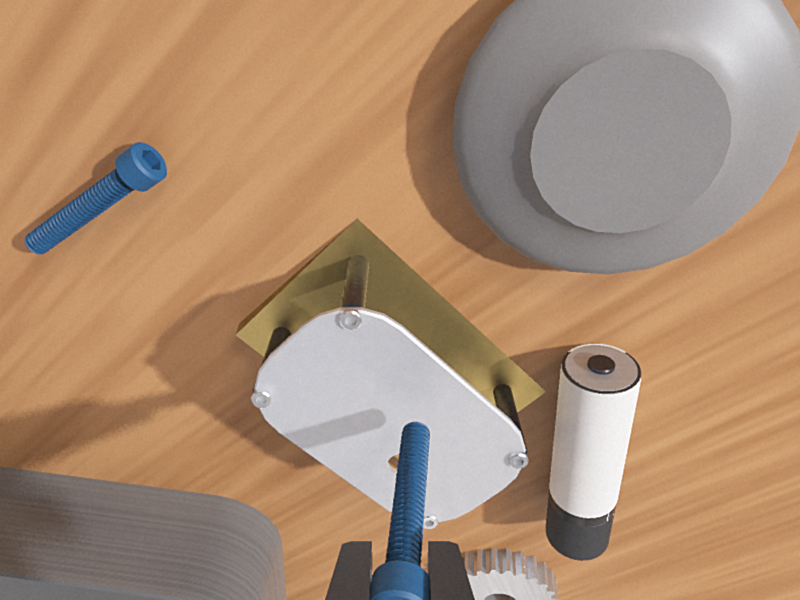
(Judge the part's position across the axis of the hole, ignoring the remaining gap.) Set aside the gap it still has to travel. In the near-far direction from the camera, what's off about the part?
It's too near the camera.
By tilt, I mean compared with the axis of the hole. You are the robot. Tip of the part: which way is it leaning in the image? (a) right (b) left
a
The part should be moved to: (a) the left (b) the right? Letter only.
a
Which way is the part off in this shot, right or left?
It's off to the right.
